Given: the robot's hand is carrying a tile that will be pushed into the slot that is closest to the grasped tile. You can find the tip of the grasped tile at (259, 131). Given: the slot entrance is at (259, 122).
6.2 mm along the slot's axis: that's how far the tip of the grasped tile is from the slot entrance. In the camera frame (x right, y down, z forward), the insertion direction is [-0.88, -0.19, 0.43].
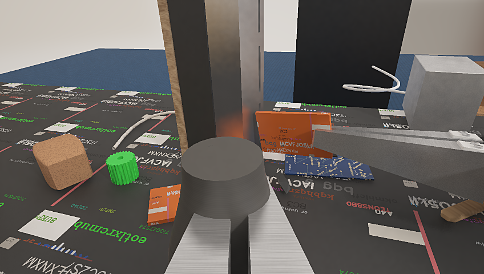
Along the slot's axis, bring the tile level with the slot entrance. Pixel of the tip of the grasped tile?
(253, 130)
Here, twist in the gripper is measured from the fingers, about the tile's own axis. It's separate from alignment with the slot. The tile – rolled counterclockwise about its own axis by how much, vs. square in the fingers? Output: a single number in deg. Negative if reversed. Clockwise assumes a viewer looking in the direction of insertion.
15.3
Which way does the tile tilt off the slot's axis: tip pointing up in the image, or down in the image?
Down
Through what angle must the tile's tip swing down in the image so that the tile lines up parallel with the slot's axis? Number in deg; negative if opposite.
-7.0
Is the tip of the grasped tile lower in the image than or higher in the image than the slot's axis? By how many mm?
9 mm lower
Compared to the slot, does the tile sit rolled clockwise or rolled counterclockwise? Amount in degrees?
3.2° counterclockwise
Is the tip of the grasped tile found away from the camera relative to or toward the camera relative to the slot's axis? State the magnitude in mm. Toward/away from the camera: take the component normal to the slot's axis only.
Can't tell exactly from this view: somewhere between 20 mm toward and 8 mm toward. I'd look again from closer, or from another side.
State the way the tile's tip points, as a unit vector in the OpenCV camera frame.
[-0.86, -0.06, 0.50]
